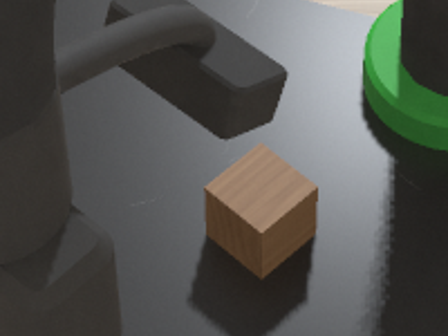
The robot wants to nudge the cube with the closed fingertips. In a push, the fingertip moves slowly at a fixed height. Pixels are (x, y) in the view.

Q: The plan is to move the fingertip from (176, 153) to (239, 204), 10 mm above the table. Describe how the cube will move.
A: It slides along with almost no turn.
